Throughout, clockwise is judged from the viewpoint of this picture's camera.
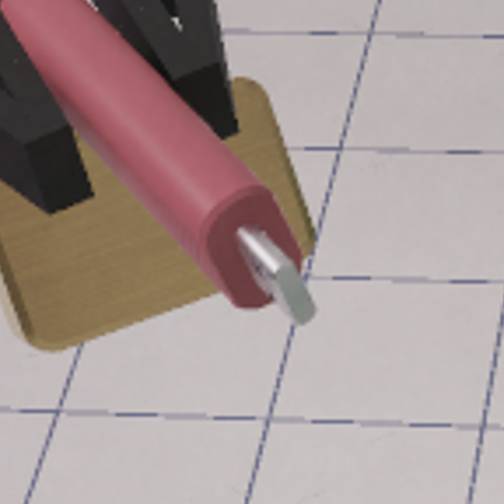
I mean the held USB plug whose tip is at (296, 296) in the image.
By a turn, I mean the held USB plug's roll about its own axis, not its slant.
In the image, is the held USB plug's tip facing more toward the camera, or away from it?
Toward

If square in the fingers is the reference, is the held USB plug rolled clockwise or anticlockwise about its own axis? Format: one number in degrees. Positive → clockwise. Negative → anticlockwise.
-8
